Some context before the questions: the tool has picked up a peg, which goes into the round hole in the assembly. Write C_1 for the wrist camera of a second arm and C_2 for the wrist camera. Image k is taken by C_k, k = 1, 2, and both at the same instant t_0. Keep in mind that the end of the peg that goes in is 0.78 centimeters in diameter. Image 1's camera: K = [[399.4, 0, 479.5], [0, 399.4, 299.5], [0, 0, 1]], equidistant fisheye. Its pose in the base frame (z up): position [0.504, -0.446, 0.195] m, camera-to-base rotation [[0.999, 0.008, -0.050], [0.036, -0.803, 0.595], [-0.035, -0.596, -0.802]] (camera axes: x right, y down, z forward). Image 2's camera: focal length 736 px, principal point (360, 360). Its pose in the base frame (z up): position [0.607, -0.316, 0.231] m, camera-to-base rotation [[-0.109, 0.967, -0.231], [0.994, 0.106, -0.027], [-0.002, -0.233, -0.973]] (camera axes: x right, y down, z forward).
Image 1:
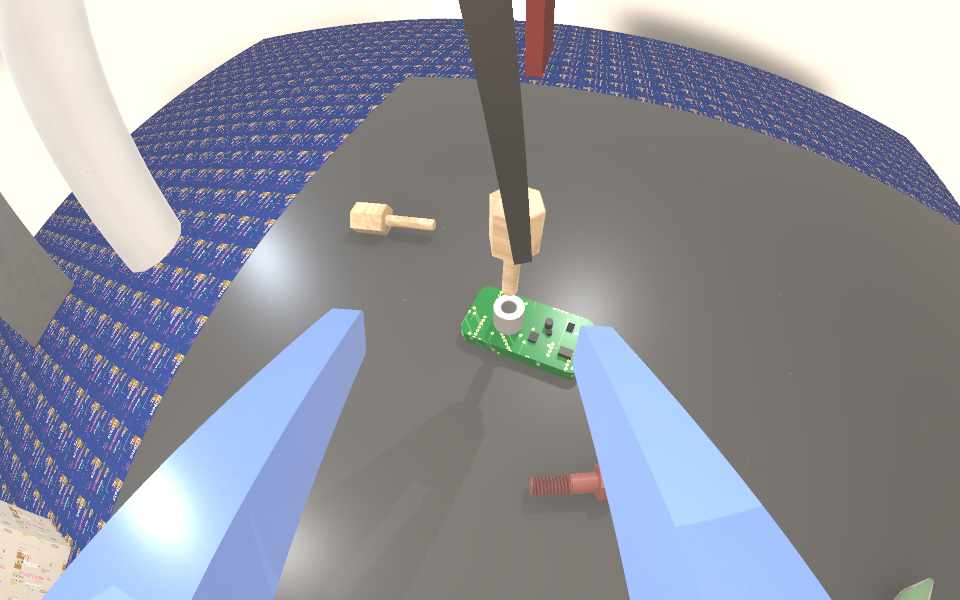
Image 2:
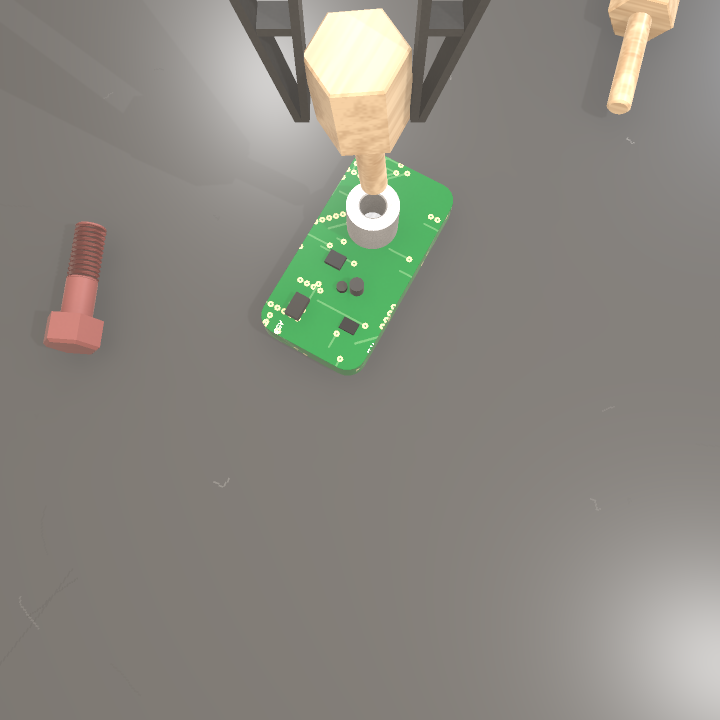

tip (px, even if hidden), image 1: (509, 290)
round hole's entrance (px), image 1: (509, 306)
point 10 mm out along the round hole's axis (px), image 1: (509, 295)
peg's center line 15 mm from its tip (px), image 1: (511, 272)
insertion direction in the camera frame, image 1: [0.04, 0.60, 0.80]
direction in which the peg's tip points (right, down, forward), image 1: [0.01, 0.53, 0.85]
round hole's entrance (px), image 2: (373, 205)
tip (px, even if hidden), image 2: (374, 183)
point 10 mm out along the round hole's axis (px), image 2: (373, 190)
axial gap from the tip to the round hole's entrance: 14.2 mm
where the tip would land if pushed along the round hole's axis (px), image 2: (373, 205)
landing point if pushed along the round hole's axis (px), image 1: (508, 306)
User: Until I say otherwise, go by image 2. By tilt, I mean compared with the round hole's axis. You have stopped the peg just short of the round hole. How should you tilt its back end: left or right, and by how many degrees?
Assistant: Right, 4°
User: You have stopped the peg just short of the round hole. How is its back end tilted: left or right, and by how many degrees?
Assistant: Left, 4°
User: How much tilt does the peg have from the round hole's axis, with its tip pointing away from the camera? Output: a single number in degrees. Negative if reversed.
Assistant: 1
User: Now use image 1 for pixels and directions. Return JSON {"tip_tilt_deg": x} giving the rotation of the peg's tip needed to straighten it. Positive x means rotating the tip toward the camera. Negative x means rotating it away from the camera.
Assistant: {"tip_tilt_deg": 4}
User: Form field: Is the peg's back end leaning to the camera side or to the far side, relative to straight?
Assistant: The back end leans 4° to the camera side.
